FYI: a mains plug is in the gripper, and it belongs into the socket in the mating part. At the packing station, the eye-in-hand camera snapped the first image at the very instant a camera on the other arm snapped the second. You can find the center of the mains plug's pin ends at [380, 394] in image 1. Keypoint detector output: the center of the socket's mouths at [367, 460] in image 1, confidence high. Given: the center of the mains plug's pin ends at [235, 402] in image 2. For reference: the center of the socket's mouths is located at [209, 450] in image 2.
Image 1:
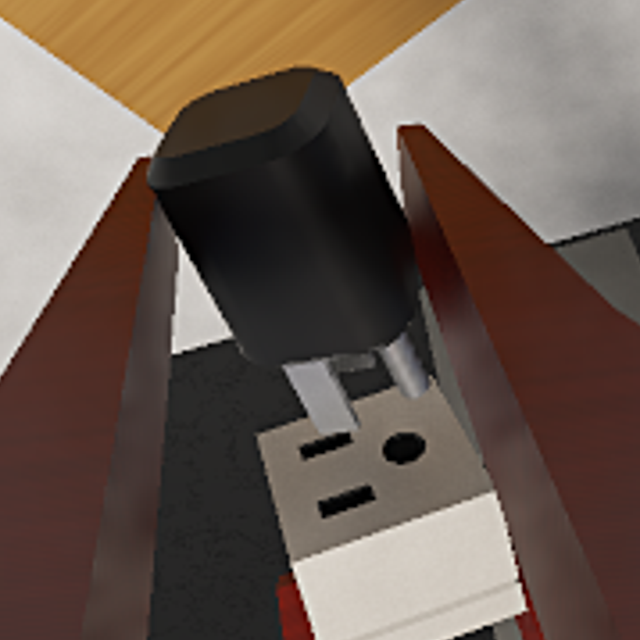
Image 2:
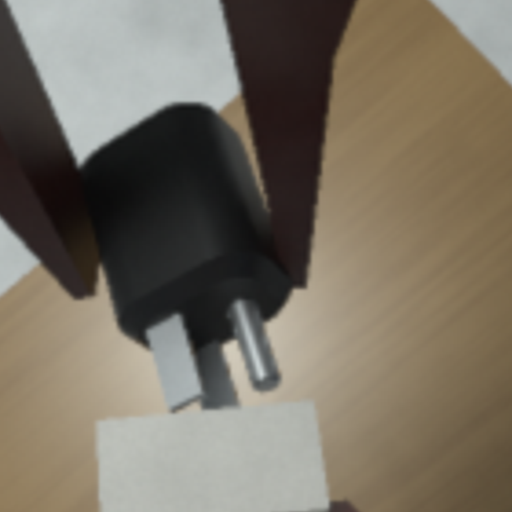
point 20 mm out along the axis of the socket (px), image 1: [336, 351]
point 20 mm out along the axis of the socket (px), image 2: [198, 335]
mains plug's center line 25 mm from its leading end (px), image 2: [195, 272]
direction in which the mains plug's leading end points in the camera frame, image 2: [0.26, 0.86, -0.43]
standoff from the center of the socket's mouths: 0.0088 m
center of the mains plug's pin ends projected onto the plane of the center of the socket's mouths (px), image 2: [241, 453]
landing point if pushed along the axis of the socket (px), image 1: [393, 440]
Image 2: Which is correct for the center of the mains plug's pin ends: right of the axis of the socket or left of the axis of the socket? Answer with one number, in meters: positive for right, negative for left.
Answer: 0.0048
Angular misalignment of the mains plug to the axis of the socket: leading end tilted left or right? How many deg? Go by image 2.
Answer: right, 10°
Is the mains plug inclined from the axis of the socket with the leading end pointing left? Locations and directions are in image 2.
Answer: no
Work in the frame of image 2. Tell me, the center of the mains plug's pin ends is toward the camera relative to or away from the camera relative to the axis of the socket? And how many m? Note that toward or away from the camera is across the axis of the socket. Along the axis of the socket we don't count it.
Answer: away, 0.0024 m
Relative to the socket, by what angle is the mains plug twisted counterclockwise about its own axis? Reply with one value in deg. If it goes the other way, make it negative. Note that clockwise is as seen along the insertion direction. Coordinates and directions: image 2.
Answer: -27
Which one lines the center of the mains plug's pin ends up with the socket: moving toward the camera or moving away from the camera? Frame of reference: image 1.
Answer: toward
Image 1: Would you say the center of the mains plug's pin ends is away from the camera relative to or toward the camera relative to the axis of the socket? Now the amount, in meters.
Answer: away, 0.0027 m
